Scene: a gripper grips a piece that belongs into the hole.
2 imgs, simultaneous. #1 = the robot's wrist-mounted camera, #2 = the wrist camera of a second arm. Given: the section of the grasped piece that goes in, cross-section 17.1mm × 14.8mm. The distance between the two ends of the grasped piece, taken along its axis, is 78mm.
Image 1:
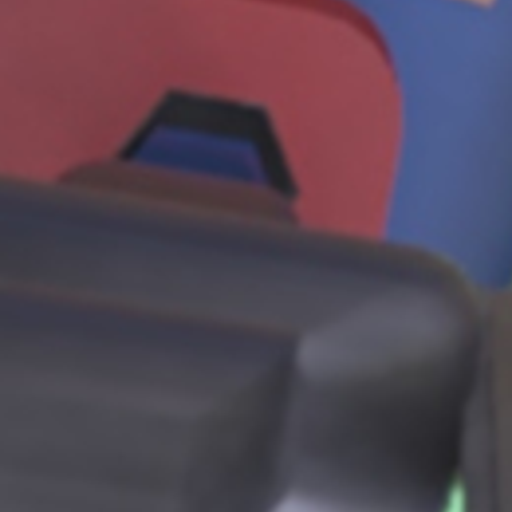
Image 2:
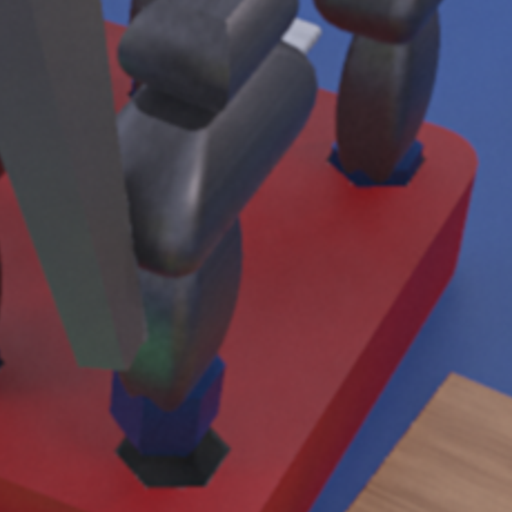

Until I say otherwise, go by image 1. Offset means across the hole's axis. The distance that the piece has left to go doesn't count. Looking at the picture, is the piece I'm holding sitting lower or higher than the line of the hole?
lower
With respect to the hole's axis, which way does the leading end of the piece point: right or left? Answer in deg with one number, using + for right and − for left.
0
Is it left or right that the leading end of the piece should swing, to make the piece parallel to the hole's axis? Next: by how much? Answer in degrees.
0 deg
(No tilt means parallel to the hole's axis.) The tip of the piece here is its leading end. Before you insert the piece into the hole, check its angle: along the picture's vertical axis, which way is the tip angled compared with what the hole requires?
Down
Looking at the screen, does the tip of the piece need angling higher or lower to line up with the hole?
Higher
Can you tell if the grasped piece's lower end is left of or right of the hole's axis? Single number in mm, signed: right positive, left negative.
-0.5
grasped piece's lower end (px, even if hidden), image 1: (196, 208)
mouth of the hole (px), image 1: (205, 178)
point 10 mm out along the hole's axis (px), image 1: (195, 200)
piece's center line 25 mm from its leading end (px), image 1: (168, 260)
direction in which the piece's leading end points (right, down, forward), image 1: [-0.06, -0.21, 0.98]
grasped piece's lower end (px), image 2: (162, 426)
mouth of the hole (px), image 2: (172, 450)
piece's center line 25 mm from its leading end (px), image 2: (176, 308)
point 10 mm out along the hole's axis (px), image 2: (175, 404)
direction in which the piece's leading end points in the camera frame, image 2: [-0.08, 0.59, 0.80]
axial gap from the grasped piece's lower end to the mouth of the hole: 4.1 mm
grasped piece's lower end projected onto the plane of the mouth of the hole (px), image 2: (161, 445)
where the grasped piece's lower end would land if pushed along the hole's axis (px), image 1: (200, 198)
